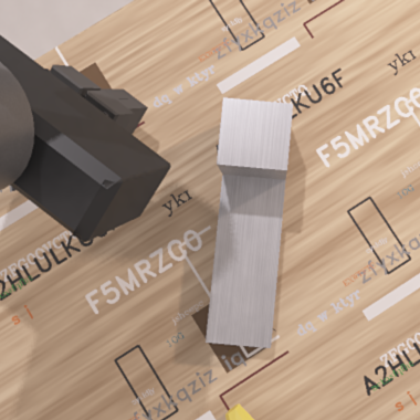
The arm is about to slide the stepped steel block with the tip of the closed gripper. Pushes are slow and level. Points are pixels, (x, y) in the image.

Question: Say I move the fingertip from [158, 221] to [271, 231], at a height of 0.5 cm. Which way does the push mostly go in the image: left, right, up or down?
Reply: right

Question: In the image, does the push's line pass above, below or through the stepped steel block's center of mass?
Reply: Below it

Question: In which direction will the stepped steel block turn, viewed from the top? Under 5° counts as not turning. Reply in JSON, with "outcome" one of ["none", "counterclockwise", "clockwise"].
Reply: {"outcome": "counterclockwise"}
